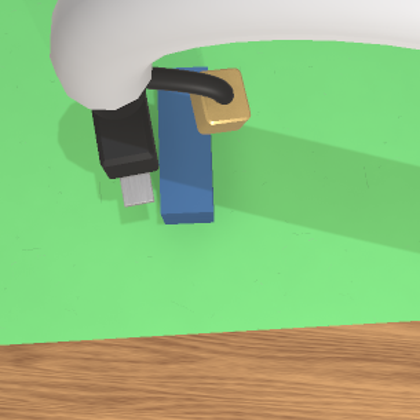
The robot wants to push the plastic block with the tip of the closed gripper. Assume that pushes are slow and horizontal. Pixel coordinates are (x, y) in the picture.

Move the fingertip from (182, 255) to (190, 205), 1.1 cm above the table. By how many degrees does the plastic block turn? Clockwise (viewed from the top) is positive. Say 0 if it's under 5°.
0
